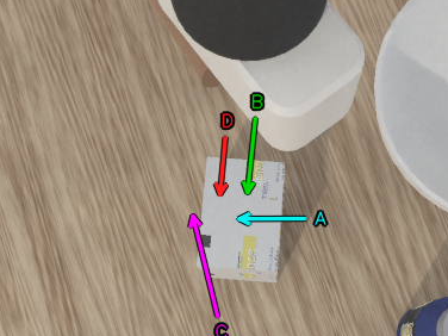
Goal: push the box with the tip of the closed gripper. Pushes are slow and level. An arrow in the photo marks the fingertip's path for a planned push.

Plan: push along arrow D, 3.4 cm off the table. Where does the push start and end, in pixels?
From (225, 137) to (220, 194)

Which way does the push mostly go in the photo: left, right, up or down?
down

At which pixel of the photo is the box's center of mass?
(244, 223)

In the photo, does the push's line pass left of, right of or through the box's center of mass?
Left of it

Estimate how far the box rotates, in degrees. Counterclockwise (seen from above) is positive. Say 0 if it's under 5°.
21
